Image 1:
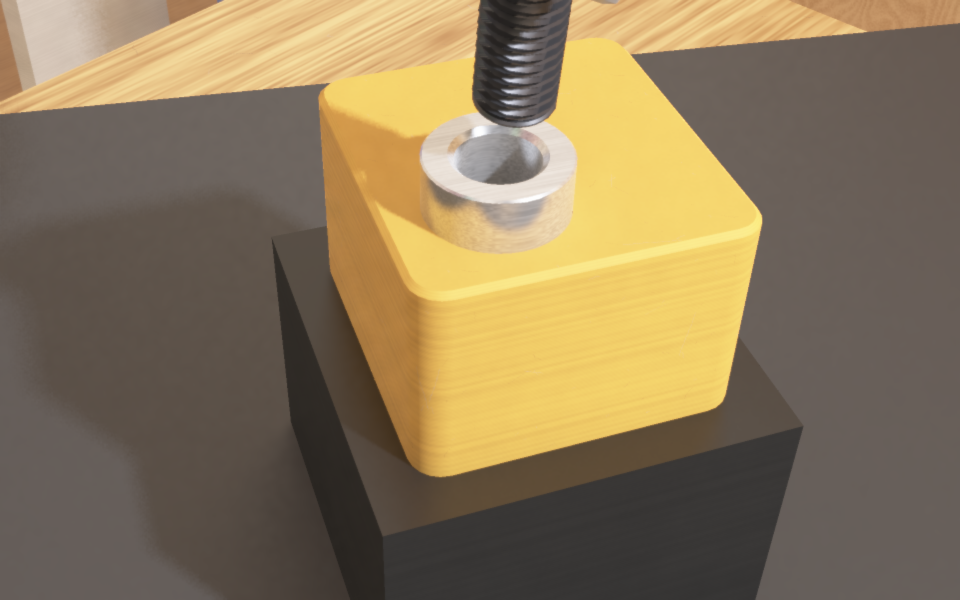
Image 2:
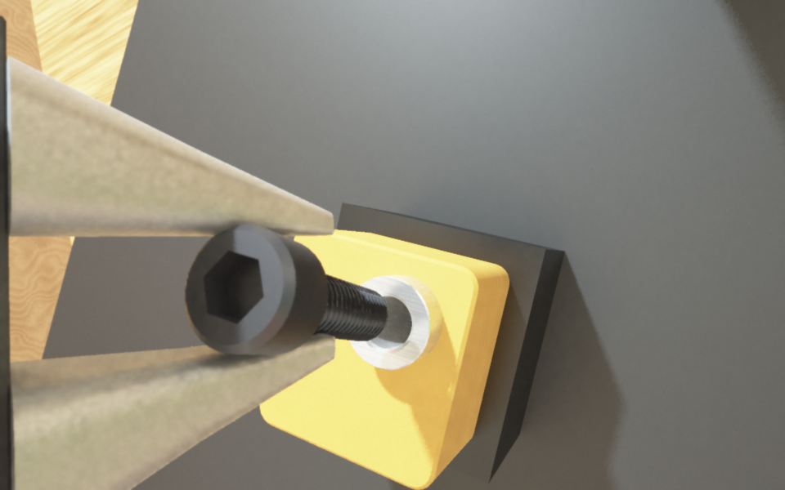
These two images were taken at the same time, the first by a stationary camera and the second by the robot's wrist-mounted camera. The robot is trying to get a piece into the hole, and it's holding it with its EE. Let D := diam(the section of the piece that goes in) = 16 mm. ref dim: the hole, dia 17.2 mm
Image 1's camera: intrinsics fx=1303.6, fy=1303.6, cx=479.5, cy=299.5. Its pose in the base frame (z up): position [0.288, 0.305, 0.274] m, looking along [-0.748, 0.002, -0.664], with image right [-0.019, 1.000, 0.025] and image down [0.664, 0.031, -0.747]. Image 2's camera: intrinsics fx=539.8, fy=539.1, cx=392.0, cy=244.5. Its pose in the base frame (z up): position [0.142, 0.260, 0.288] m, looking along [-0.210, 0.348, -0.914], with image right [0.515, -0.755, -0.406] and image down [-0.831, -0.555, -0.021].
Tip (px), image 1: (513, 99)
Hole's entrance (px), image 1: (498, 154)
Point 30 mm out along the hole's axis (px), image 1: (504, 13)
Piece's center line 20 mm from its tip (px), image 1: (524, 13)
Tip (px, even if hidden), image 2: (365, 314)
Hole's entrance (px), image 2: (385, 323)
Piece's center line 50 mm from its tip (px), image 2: (275, 295)
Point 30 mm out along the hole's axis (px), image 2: (339, 335)
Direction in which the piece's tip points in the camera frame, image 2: [0.34, 0.20, 0.92]
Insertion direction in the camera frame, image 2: [0.41, 0.02, 0.91]
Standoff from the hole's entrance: 14.4 mm
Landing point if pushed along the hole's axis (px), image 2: (385, 310)
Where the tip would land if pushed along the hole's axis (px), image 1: (510, 164)
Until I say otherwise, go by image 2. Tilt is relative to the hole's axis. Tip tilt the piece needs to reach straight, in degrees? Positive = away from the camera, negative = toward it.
-7°
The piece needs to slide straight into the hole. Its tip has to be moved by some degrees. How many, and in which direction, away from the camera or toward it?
7 degrees, toward the camera.
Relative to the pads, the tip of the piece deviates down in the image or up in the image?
Down
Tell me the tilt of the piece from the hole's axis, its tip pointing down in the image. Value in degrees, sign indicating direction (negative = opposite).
9
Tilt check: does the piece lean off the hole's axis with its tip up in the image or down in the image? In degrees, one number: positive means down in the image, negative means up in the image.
9
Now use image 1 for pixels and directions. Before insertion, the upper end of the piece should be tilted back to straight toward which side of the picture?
Left
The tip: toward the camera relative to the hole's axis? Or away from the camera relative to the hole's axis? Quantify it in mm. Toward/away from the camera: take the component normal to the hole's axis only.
Toward, 3.2 mm
